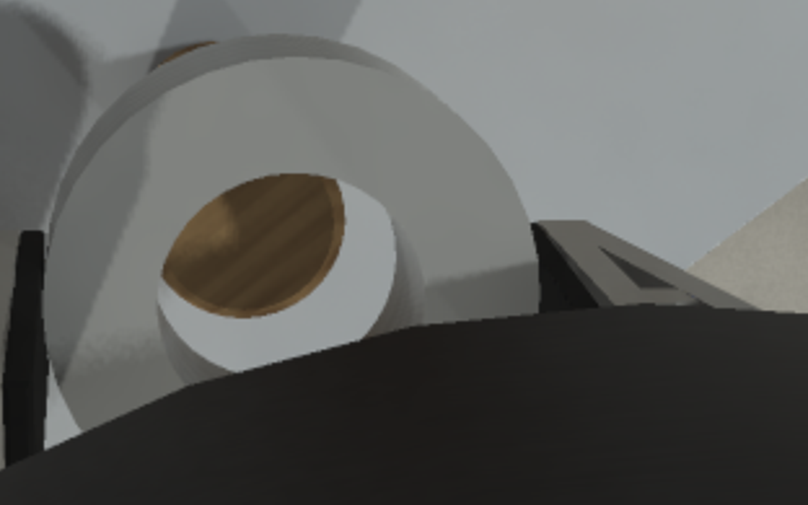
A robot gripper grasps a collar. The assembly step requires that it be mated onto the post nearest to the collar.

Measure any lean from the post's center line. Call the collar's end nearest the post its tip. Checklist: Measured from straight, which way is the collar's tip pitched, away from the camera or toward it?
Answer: The tip is pitched 2.6° away from the camera.

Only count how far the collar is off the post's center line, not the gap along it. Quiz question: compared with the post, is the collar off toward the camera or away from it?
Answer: Away from it

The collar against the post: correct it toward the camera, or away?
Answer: toward the camera

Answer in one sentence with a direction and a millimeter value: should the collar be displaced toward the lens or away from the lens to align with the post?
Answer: It should be displaced 1.0 mm toward the lens.

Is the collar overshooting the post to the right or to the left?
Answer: right

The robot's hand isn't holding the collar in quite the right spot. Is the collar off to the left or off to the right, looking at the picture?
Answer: It's off to the right.

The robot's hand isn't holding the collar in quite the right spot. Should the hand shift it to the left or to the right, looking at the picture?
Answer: It should shift it to the left.
